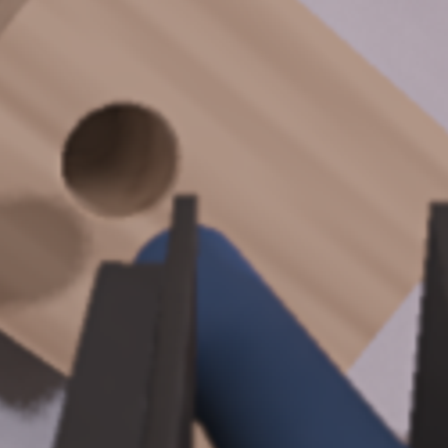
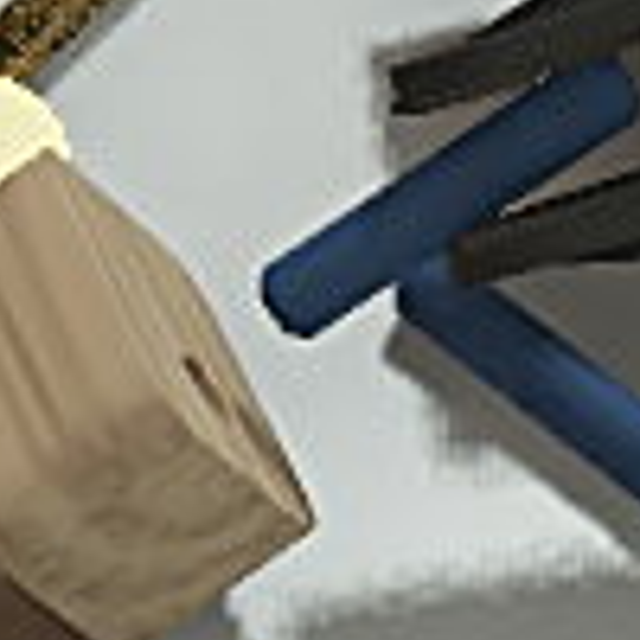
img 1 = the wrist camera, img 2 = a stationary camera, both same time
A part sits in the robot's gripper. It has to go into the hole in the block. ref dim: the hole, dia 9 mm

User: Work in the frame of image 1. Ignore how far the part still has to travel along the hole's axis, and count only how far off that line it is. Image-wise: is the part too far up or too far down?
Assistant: Too far down

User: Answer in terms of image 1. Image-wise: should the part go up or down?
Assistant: Up

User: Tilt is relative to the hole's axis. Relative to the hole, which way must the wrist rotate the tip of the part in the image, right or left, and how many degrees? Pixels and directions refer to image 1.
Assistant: Left, 2 degrees

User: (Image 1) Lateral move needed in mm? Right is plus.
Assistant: -2 mm

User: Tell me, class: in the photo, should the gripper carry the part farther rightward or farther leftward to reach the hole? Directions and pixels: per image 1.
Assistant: It should carry it farther leftward.
